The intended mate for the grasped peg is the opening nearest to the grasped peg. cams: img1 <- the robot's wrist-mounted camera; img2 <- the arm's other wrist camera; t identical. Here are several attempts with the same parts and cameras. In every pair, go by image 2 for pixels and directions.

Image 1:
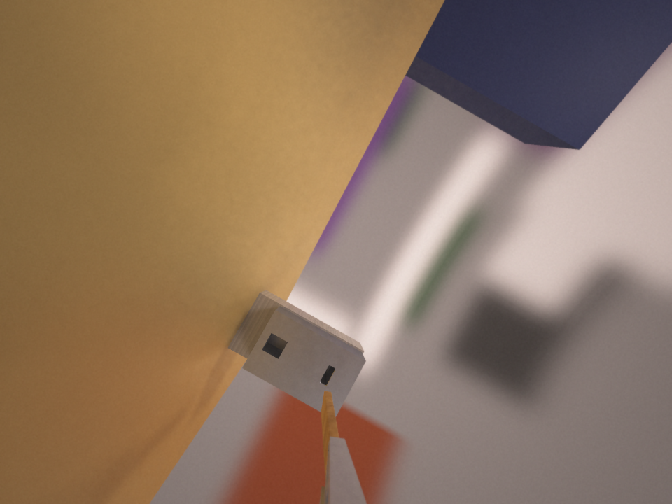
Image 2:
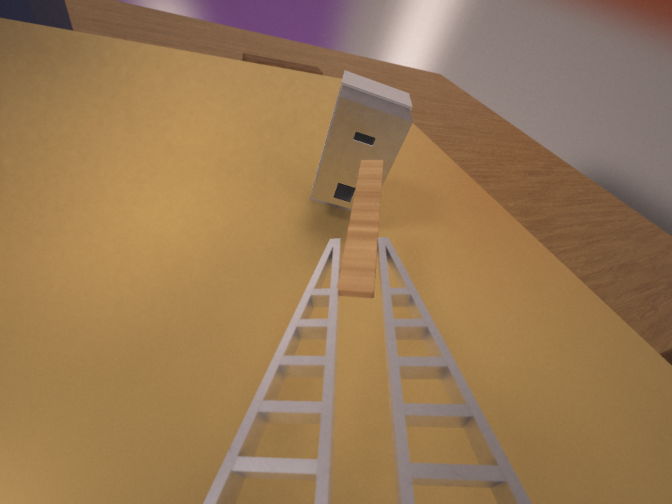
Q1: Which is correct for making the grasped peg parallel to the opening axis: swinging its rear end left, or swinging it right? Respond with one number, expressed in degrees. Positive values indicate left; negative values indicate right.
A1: -3
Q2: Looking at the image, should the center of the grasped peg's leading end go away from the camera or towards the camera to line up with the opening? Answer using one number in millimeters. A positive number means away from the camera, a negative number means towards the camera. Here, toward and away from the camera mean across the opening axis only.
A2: -0.4
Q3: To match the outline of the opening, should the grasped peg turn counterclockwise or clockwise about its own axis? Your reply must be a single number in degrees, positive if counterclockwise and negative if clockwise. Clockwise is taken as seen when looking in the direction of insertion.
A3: -20
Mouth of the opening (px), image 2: (364, 139)

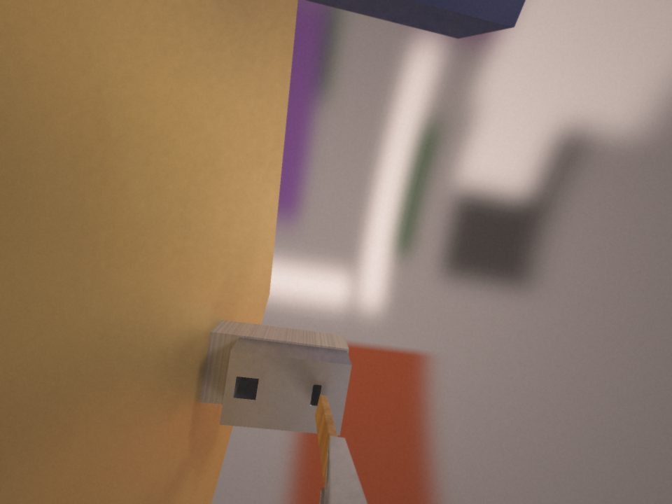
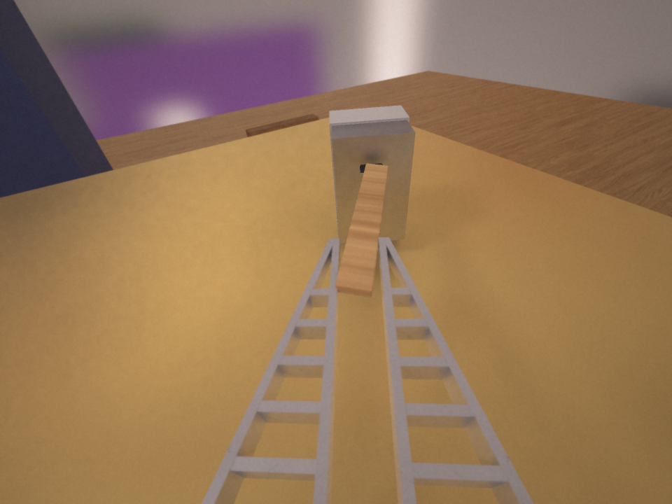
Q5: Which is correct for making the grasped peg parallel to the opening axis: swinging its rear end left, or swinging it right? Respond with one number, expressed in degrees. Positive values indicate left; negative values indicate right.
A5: -11
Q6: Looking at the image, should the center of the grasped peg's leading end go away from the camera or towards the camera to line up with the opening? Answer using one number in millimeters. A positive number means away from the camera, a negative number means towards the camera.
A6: 2.4
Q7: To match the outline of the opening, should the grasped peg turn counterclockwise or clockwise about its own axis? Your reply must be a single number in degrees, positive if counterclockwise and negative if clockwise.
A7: 6
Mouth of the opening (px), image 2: (371, 168)

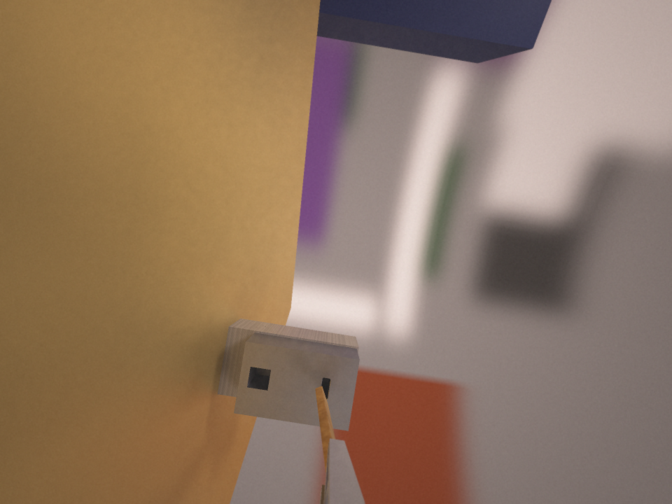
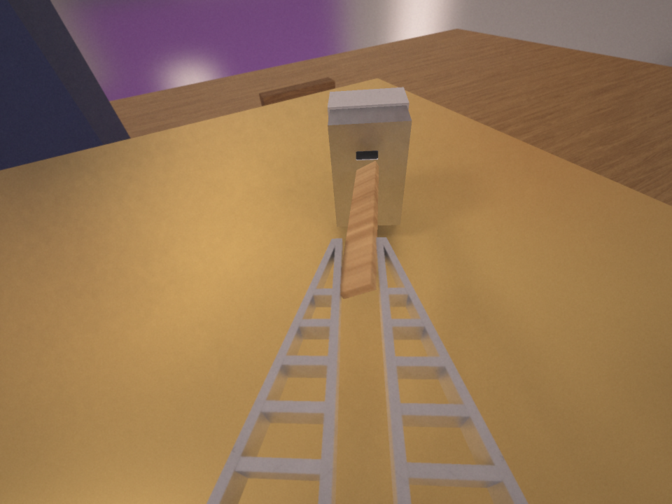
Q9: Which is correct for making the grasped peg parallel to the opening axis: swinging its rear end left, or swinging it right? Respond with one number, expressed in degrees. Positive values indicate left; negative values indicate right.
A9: -4
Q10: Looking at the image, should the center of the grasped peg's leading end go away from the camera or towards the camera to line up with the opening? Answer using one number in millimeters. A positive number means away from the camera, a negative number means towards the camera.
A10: -1.7
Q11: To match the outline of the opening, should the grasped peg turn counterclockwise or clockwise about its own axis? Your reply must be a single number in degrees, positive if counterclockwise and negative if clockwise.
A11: -27
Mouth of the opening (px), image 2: (367, 155)

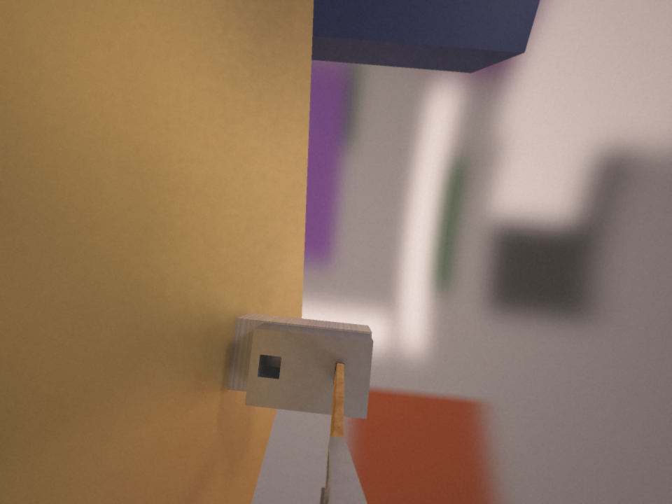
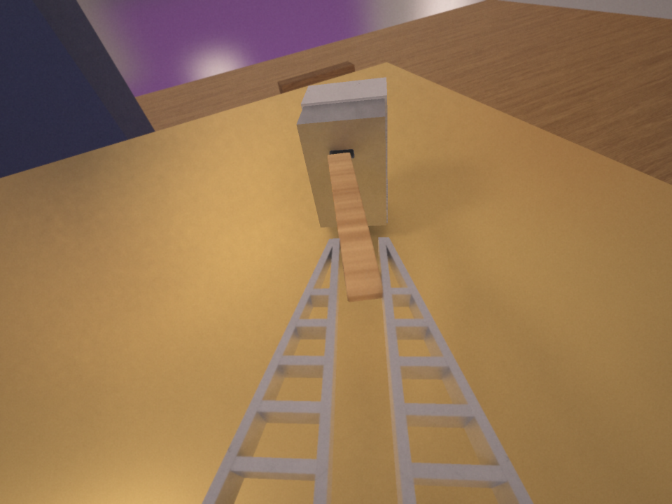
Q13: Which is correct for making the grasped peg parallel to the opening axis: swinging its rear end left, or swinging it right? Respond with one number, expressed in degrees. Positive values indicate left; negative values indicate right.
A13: 10
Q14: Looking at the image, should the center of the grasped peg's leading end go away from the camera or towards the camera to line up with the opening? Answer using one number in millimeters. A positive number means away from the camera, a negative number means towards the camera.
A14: -0.4
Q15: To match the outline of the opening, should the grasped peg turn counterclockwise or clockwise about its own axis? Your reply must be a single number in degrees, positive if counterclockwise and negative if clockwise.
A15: 3
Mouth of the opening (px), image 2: (341, 154)
